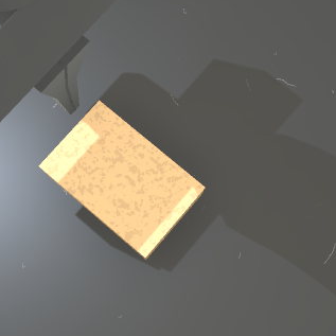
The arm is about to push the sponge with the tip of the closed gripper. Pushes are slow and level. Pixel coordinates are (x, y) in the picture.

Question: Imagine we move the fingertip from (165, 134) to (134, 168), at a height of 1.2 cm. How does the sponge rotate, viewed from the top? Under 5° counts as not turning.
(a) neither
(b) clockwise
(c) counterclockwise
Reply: a
